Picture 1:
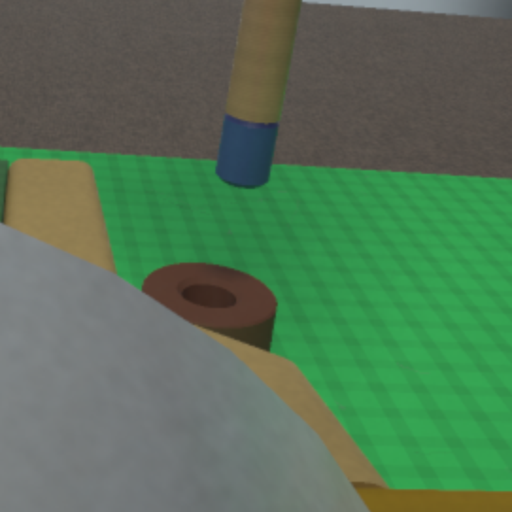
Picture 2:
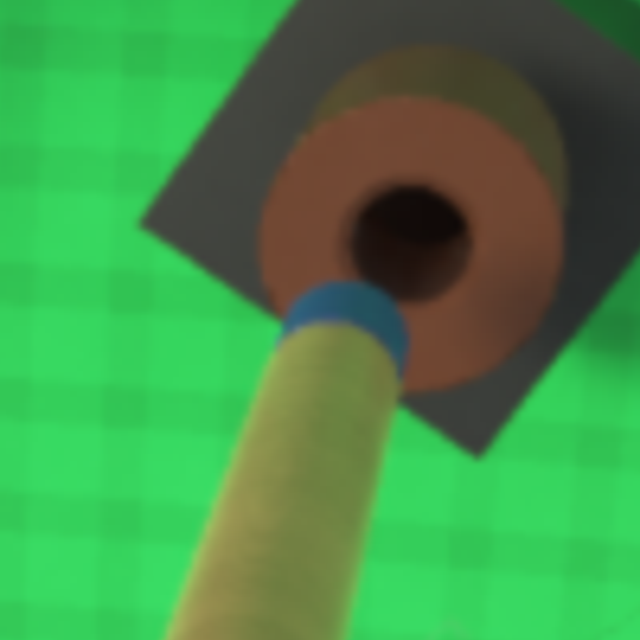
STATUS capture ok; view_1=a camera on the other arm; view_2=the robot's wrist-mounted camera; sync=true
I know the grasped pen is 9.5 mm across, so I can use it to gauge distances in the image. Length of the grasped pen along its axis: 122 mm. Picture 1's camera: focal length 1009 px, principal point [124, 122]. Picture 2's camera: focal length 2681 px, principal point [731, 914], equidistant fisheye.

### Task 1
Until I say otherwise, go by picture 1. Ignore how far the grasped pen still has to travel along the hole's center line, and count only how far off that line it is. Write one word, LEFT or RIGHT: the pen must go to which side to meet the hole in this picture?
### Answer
LEFT

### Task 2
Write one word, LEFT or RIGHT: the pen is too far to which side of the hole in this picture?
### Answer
RIGHT

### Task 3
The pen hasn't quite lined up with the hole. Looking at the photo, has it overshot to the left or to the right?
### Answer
It has overshot to the right.

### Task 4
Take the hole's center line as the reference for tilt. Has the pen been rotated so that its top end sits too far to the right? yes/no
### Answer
yes

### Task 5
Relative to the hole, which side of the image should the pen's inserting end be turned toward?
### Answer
Right

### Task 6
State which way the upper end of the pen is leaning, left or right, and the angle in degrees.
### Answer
Right, 2 degrees

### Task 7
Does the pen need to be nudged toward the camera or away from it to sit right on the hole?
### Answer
Away from it

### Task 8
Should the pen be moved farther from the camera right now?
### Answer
Yes
